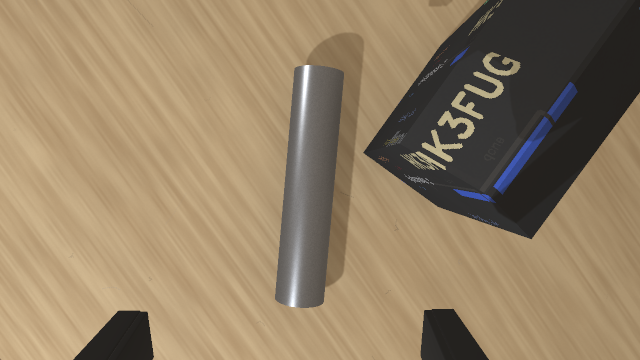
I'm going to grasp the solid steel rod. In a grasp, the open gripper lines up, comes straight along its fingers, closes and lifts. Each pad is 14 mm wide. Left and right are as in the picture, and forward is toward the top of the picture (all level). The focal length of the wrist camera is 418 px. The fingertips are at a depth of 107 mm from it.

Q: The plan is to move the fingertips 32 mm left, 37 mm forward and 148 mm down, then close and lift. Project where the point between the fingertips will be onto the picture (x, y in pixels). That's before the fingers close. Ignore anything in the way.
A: (251, 175)

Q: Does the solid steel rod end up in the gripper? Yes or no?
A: No
